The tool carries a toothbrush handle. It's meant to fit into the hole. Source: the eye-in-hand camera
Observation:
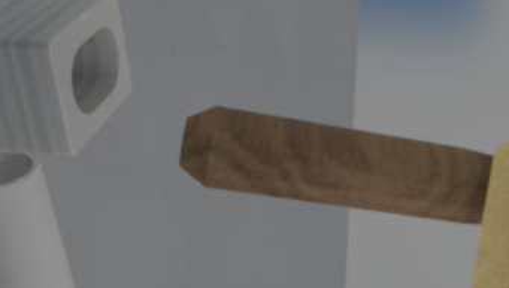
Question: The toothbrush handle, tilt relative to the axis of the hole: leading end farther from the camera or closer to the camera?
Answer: Closer
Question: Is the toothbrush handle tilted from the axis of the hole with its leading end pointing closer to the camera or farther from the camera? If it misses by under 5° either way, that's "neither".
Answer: Closer
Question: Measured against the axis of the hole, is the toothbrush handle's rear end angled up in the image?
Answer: No
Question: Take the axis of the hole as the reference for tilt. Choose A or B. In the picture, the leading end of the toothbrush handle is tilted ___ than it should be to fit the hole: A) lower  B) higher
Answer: B
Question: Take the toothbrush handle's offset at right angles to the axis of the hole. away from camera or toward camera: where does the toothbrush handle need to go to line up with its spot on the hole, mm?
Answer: away from camera, 6.0 mm
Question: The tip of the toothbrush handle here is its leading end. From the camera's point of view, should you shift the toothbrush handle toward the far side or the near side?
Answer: The far side
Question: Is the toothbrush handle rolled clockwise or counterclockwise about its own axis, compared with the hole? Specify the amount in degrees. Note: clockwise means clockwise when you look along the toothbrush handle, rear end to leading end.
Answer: 3.6° clockwise
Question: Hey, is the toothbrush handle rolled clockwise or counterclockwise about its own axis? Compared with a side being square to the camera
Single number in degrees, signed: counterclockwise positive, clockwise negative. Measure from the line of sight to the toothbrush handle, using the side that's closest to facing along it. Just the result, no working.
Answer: 25.1
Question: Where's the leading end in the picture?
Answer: (183, 141)
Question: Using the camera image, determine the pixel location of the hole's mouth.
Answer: (96, 70)
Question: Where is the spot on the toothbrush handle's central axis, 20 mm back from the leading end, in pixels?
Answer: (317, 162)
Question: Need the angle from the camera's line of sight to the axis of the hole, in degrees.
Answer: 67.4
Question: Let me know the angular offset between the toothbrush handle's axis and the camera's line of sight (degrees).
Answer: 87.8
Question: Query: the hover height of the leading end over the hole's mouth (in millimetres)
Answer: 15.2
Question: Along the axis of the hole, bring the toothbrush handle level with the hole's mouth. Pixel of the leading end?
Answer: (79, 136)
